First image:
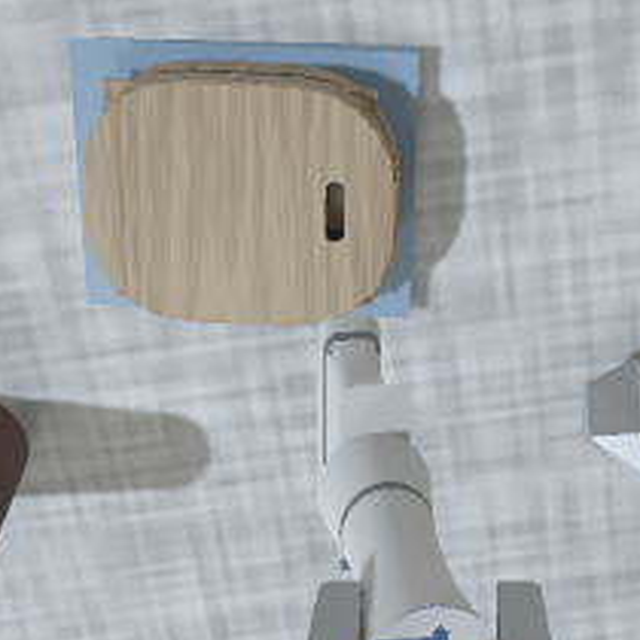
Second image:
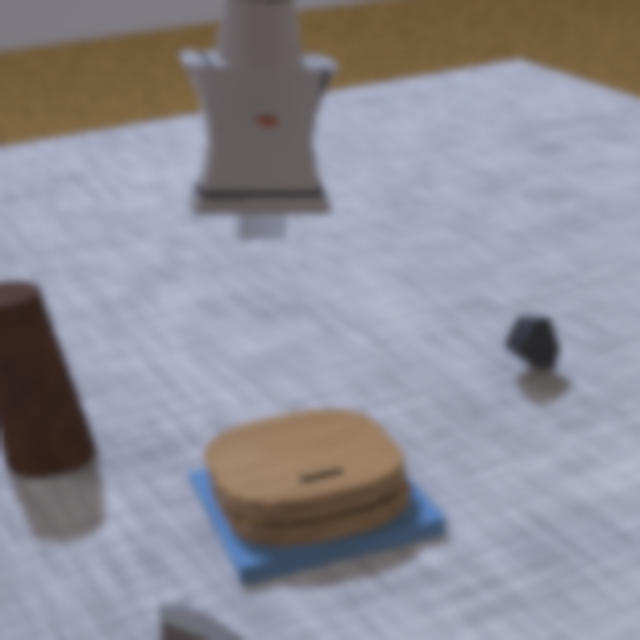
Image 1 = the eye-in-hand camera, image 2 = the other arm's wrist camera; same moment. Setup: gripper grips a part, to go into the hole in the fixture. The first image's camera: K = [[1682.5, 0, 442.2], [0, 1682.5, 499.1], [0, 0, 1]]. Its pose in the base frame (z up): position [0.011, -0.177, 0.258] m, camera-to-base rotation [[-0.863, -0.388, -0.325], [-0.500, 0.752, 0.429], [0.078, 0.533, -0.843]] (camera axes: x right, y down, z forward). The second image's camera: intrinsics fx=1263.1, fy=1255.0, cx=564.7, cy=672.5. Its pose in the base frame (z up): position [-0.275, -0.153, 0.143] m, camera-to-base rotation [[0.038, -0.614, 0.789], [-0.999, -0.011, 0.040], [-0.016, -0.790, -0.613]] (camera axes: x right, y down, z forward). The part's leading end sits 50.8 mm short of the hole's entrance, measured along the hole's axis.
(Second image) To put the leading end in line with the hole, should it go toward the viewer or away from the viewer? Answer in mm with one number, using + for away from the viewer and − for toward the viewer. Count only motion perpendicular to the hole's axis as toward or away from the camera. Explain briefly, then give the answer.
The second image: leading end at [261, 237], hole at [321, 475]
The first image: leading end at [343, 396], hole at [334, 212]
Let g be the gap along the axis, d the offset away from the second image's camera, and s the offset to the right in the second image
s ≈ -3.6 mm
In the second image it looks 44.5 mm out along the axis: 0.91 g + 0.4 d = 44.5
In the first image it looks 4.4 mm across the axis (right is positive): -1.0 d + 0.09 s = 4.4
Solving: g = 51.0 mm, d = -4.7 mm
Final answer: 4.7
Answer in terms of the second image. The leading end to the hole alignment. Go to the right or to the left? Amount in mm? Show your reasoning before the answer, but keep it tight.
Leading end at [261, 237], hole at [321, 475]
Gap along the axis ≈ 50.8 mm
Pushed straight in, it lands at [306, 487]
Its miss has a component of 17.3 px to the left
Scale that way ≈ 4.87 px/mm
Offset = 17.3 / 4.87 = 3.6 mm
Final answer: Right, 3.6 mm
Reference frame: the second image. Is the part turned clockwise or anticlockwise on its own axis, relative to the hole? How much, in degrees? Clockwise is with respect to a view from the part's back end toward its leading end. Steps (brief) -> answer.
Across its leading end, its midline runs from [236, 238] to [285, 236]
Matched to the hole, that would run from [236, 238] to [285, 237]
So it's rolled about 1° anticlockwise
Final answer: Anticlockwise, 1 degree
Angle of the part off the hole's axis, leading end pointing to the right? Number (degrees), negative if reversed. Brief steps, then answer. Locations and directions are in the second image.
Leading end at [261, 237]
30 mm back along its center line: [260, 64]
If it were straight, that would be at [229, 59]
The difference has a component of 29.7 px to the right
At about 5.97 px/mm, that's 29.7 / 5.97 = 5.0 mm
Its back end leans asin(5.0 / 30) = 10° that way, so its leading end points to the left
Final answer: -10
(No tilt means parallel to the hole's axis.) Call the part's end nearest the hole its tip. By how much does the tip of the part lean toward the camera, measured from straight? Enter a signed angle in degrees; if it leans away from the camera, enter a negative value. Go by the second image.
-8°
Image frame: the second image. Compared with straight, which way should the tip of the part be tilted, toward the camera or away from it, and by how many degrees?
Toward the camera, 8°
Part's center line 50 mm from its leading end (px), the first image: [398, 566]
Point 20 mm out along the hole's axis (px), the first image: [327, 265]
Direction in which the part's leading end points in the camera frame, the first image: [-0.17, -0.41, 0.90]
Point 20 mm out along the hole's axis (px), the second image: [306, 384]
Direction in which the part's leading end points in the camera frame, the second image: [-0.14, 0.77, 0.62]
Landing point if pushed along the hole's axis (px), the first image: [359, 240]
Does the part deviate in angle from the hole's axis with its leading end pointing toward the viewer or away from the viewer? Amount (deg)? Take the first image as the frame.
Away, 9 degrees
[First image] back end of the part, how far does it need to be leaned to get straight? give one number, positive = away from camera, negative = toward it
+9°
